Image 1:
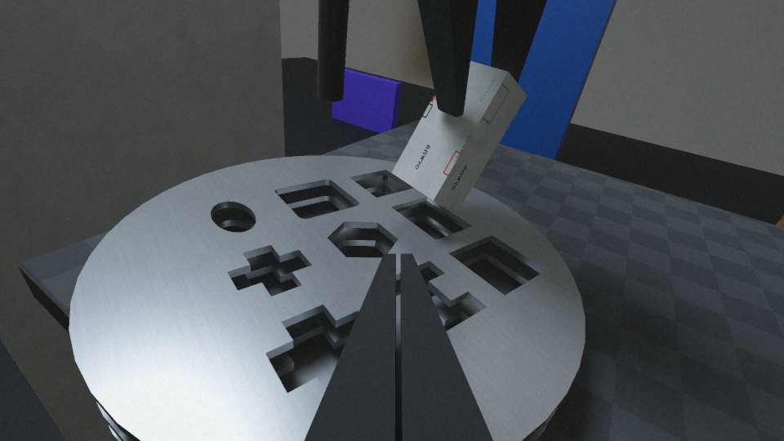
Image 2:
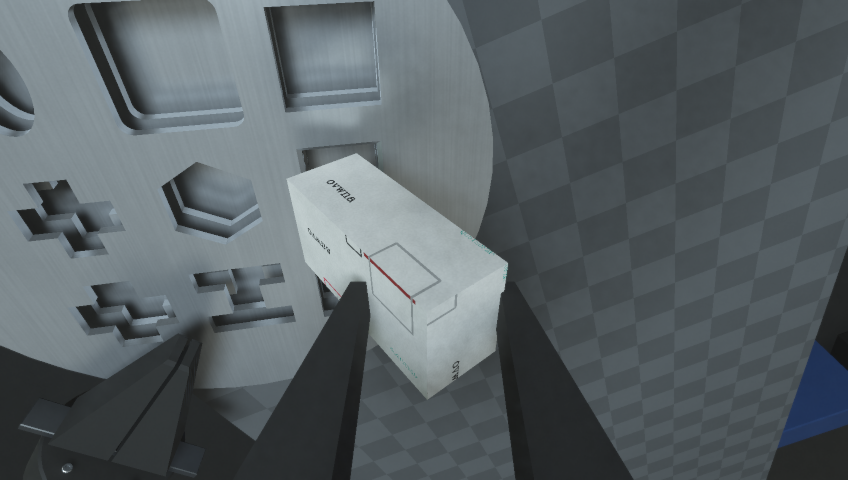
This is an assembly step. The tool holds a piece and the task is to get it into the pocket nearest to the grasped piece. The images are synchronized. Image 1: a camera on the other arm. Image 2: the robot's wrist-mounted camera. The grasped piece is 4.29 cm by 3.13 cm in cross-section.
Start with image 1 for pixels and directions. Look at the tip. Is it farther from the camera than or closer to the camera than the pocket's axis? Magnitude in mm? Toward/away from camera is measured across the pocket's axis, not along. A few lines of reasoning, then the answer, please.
Image 1: tip at (424, 191), pocket at (431, 216)
Image 2: tip at (330, 209), pocket at (345, 191)
Let g be the gap along the axis, d the offset away from image 1's camera, and s the offset to the right in image 1
s ≈ -8.0 mm
In image 1 it looks 15.8 mm out along the axis: 0.87 g + 0.49 d + 0.01 s = 15.8
In image 2 it looks 6.9 mm out along the axis: 0.54 g - 0.59 d + 0.61 s = 6.9
Solving: g = 19.5 mm, d = -2.2 mm
Answer: Closer, 2.2 mm
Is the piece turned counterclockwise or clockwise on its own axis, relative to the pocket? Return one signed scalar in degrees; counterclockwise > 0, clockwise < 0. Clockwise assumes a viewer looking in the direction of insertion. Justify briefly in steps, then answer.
Across its tip, its midline runs from (405, 178) to (446, 206)
Matched to the pocket, that would run from (405, 178) to (446, 206)
So it's rolled about 0°
Answer: 0
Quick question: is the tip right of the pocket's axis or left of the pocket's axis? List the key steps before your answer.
Tip at (424, 191), pocket at (431, 216)
Gap along the axis ≈ 19.5 mm
Pushed straight in, it lands at (420, 215)
Its miss has a component of 11.1 px left
Scale that way ≈ 1.39 px/mm
Offset = 11.1 / 1.39 = 8.0 mm
Answer: Left
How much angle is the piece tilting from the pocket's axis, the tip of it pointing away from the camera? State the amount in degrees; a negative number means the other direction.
-21
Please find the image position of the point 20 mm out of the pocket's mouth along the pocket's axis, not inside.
(436, 191)
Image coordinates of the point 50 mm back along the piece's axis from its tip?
(462, 126)
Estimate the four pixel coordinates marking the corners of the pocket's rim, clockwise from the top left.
(394, 207), (426, 198), (468, 225), (436, 237)
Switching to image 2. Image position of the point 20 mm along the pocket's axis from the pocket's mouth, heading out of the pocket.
(348, 216)
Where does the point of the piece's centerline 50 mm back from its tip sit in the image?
(399, 272)
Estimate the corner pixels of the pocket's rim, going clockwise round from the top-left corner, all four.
(301, 152), (377, 145), (383, 225), (317, 233)
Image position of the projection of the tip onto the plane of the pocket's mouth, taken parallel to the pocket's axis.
(329, 185)
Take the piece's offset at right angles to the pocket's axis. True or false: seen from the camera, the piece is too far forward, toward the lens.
True
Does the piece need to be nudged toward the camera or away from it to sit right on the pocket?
Away from it
